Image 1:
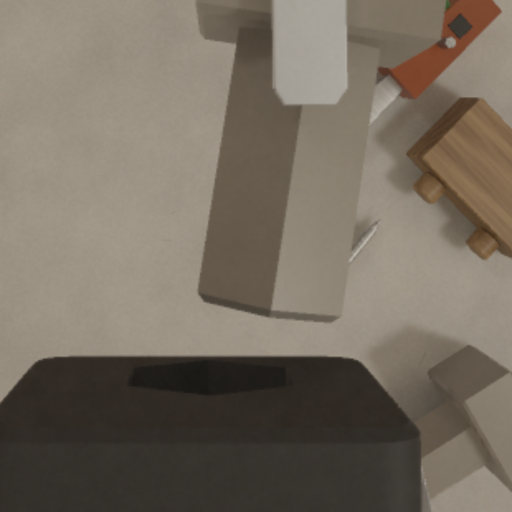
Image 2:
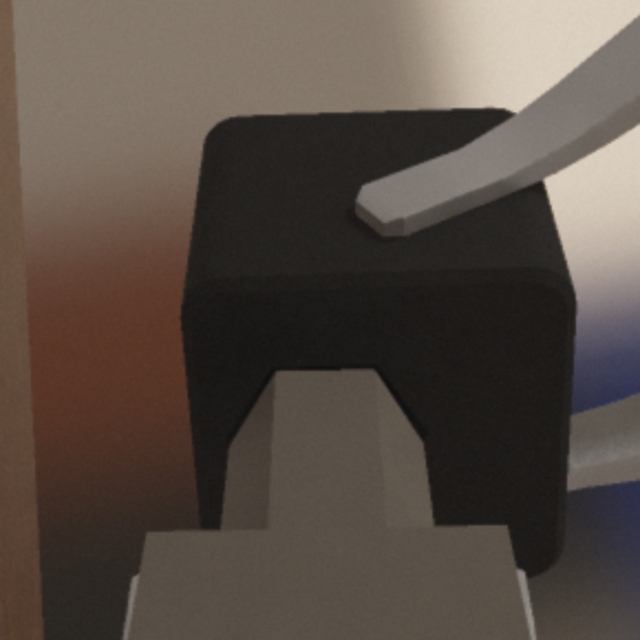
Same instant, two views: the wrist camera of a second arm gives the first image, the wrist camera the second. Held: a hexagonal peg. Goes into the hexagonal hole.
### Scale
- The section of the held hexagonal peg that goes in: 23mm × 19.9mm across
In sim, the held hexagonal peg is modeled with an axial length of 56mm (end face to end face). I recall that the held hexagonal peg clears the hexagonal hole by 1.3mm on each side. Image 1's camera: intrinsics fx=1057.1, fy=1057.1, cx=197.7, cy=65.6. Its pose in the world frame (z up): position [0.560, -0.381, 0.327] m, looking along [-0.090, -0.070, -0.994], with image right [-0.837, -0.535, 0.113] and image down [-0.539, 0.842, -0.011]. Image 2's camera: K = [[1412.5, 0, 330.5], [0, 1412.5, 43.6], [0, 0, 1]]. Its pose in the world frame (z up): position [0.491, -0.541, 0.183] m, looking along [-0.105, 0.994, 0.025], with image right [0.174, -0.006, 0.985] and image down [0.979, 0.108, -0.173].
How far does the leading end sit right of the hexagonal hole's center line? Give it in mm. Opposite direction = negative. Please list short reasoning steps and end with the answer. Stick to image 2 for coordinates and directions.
Leading end at [326, 439], hexagonal hole at [327, 436]
Gap along the axis ≈ 9.5 mm
Pushed straight in, it lands at [325, 387]
Its miss has a component of 0.8 px left
Scale that way ≈ 7.89 px/mm
Offset = 0.8 / 7.89 = 0.1 mm
Final answer: -0.1

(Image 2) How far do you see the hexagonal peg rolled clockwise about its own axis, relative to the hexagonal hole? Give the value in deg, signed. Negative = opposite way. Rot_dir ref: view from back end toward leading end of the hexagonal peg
1

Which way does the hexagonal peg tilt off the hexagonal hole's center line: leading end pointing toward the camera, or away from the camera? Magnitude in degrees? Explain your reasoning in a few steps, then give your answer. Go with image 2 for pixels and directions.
If it were straight, the hexagonal peg would be seen about 42° from end-on
It's seen about 33° from end-on
Its back end leans 42 - 33 = 9° toward the camera, so its leading end points away from the camera
Final answer: Away, 9 degrees

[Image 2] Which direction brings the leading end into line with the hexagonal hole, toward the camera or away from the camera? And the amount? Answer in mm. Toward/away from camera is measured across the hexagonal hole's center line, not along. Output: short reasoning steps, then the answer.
Image 2: leading end at [326, 439], hexagonal hole at [327, 436]
Image 1: leading end at [265, 307], hexagonal hole at [209, 376]
Let g be the gap along the axis, d the offset away from image 2's camera, and s the offset to the right in image 2
s ≈ -0.1 mm
In image 2 it looks 0.4 mm out along the axis: 0.66 g + 0.75 d = 0.4
In image 1 it looks 9.4 mm out along the axis: 0.98 g - 0.19 s = 9.4
Solving: g = 9.6 mm, d = -7.9 mm
Final answer: Away, 7.9 mm
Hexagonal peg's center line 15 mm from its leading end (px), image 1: [281, 202]
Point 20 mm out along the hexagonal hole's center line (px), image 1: [209, 233]
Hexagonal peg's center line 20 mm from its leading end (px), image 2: [327, 545]
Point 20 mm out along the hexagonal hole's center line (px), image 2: [328, 556]
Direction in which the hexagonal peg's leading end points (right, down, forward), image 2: [-0.01, -0.29, 0.96]
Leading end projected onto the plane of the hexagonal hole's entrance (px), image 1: [266, 376]
